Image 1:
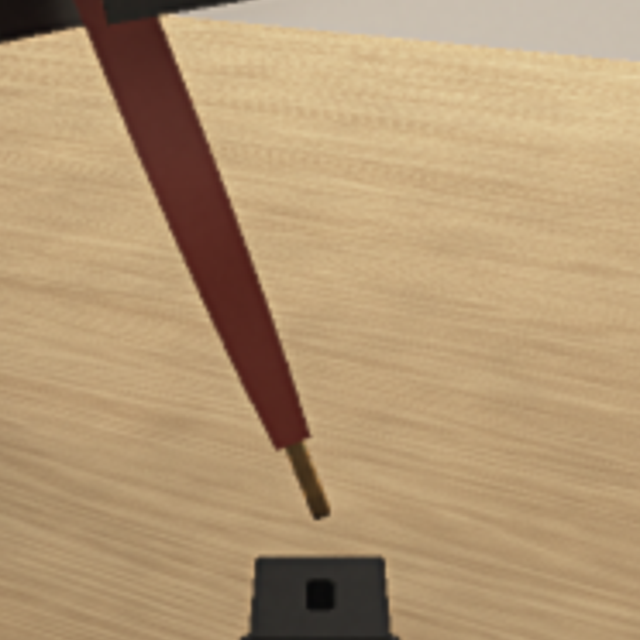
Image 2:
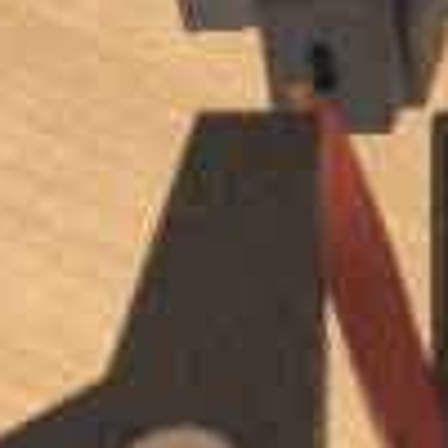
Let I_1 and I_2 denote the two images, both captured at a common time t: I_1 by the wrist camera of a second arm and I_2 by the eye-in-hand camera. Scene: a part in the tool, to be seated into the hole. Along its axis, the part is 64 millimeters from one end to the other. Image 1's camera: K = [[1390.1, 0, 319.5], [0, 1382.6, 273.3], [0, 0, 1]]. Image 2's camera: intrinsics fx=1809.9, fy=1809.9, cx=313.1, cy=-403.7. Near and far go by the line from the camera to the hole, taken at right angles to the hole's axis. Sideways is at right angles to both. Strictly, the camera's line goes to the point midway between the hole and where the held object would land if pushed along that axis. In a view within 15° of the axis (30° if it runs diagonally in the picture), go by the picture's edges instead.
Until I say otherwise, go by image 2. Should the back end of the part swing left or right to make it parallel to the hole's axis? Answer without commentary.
left

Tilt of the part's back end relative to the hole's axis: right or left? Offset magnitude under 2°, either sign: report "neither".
right

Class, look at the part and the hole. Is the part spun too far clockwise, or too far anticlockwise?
anticlockwise

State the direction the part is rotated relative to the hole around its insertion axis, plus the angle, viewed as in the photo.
counterclockwise, 9°

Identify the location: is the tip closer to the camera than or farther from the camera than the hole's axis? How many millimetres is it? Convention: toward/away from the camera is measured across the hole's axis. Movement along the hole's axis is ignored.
0.0 mm

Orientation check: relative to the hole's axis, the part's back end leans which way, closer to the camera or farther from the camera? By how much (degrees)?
closer, 16°
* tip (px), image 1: (319, 506)
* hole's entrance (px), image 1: (319, 594)
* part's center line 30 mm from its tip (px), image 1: (178, 157)
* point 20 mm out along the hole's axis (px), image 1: (319, 354)
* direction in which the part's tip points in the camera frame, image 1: [0.32, 0.87, 0.38]
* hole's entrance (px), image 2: (321, 67)
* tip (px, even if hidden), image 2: (303, 104)
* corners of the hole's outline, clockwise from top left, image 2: (306, 43), (330, 42), (337, 92), (313, 93)
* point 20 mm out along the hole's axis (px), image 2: (269, 174)
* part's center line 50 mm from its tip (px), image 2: (386, 351)
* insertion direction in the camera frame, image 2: [0.21, -0.16, 0.96]
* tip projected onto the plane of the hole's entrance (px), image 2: (322, 67)
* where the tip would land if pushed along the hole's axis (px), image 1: (319, 594)

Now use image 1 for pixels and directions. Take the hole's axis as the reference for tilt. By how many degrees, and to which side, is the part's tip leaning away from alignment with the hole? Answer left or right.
19 degrees, right

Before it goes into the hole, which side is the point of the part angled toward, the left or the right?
It's angled toward the right.
